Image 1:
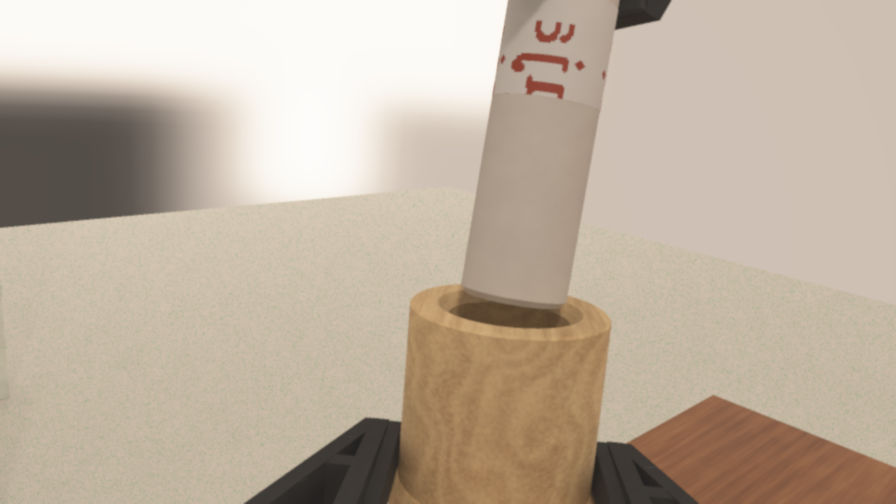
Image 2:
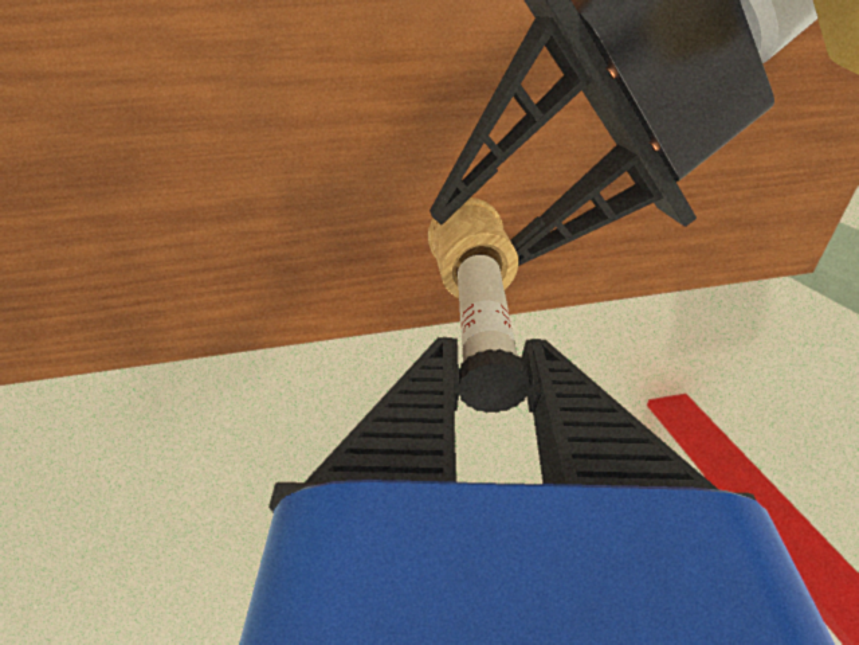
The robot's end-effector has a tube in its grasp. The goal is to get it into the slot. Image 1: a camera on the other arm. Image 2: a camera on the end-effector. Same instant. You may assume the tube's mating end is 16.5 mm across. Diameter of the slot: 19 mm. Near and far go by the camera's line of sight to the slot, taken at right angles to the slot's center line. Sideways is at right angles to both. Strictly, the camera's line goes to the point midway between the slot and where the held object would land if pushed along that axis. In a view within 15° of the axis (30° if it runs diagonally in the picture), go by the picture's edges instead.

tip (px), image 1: x=512, y=298
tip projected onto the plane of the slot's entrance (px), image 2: x=478, y=270
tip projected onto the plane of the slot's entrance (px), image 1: x=511, y=305
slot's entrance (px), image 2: x=480, y=269
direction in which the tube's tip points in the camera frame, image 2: [0.02, -0.63, 0.78]

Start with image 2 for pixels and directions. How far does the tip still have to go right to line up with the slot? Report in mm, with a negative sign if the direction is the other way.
0.9
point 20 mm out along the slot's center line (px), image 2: x=491, y=298

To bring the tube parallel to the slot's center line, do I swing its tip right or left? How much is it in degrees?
left, 8 degrees

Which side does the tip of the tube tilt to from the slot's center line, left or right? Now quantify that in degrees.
right, 8 degrees
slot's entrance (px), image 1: x=510, y=307
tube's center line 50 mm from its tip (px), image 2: x=490, y=361
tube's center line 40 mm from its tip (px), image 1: x=556, y=40

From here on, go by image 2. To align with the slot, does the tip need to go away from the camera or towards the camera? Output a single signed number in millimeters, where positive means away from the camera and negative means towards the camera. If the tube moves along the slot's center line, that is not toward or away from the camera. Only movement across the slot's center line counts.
0.0
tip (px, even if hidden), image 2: x=478, y=272
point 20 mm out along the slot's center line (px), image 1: x=522, y=178

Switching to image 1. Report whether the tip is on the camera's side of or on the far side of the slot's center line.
far side

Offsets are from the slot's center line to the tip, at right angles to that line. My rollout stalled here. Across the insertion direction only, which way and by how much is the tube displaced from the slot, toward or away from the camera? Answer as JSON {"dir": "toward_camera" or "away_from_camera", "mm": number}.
{"dir": "away_from_camera", "mm": 0.8}
